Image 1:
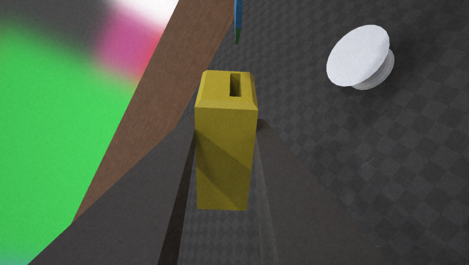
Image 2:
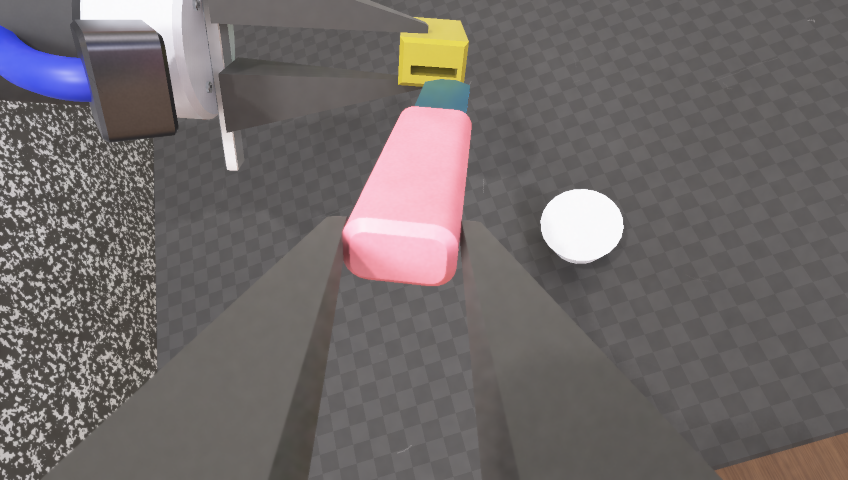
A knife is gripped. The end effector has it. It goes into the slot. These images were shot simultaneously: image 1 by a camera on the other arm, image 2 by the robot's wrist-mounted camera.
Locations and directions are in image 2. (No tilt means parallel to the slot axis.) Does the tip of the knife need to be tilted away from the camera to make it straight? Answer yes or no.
no
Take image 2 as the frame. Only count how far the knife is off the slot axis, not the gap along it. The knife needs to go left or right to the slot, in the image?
Left
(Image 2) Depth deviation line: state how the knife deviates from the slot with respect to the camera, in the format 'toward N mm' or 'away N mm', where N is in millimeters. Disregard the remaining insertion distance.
away 1.0 mm
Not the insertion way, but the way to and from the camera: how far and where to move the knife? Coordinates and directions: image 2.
1.0 mm closer to the camera
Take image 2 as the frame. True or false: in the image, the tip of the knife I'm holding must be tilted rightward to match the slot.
False
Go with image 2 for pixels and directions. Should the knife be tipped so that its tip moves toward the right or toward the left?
Its tip should move toward the left.
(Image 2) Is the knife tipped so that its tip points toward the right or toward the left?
Its tip points toward the right.
